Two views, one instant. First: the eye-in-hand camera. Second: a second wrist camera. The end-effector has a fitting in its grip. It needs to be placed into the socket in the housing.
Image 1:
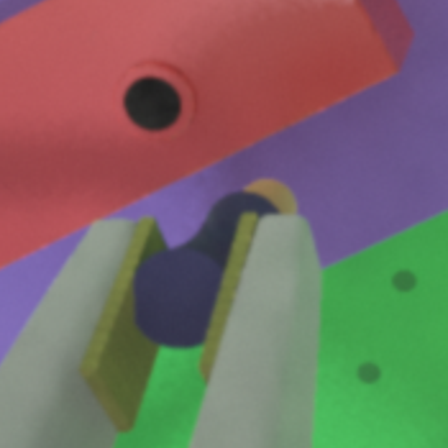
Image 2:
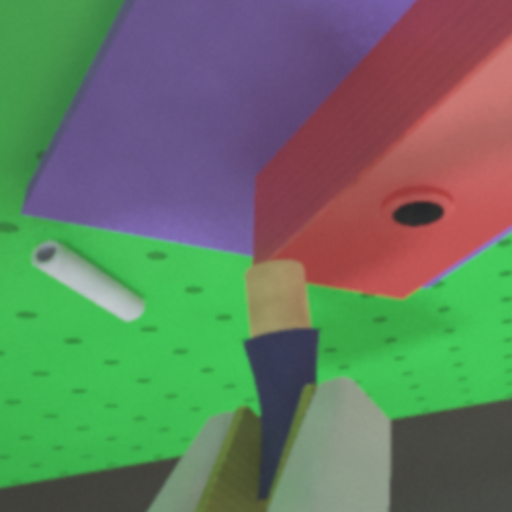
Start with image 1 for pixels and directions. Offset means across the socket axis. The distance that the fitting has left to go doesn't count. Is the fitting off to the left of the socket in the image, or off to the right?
It's off to the right.
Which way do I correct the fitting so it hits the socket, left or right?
left
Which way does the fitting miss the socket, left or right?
right
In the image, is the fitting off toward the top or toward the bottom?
Bottom
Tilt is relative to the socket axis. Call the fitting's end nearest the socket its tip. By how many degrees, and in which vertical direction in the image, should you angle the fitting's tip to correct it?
10° up
